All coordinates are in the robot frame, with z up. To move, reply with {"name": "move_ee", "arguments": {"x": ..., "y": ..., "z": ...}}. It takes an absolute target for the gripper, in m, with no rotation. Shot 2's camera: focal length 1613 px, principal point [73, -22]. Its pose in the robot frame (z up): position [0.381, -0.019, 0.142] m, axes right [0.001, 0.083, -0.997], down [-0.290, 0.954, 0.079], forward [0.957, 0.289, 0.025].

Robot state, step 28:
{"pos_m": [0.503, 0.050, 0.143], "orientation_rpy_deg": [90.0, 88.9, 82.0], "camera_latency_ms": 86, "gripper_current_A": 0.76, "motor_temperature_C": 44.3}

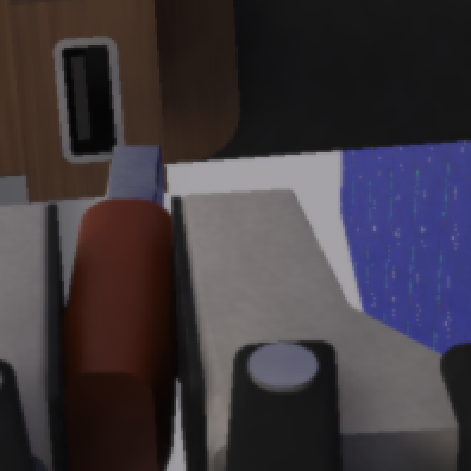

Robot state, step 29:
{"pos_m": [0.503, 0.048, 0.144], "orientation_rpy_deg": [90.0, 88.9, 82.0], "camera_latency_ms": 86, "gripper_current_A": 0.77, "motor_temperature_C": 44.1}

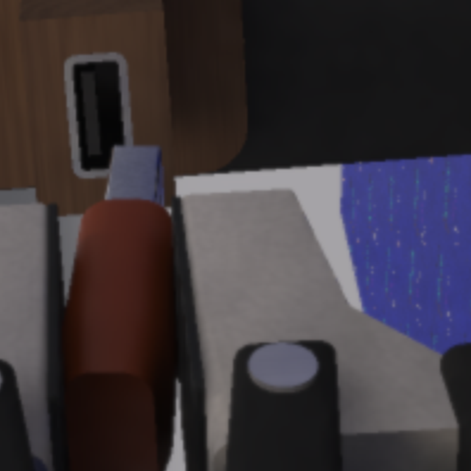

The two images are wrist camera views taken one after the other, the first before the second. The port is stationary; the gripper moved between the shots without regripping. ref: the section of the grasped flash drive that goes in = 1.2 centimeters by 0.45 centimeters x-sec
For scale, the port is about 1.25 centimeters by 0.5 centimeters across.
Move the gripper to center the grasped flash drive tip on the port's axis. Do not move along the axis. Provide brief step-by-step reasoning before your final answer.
Now at [0.503, 0.048, 0.144]
Move by [0.000, 0.001, 0.004]
x: 0.503 + 0.000 = 0.503
y: 0.048 + 0.001 = 0.049
z: 0.144 + 0.004 = 0.148
=> {"name": "move_ee", "arguments": {"x": 0.503, "y": 0.049, "z": 0.148}}
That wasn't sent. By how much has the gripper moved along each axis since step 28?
[0.000, -0.002, 0.001]
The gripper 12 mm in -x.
{"name": "move_ee", "arguments": {"x": 0.491, "y": 0.048, "z": 0.144}}
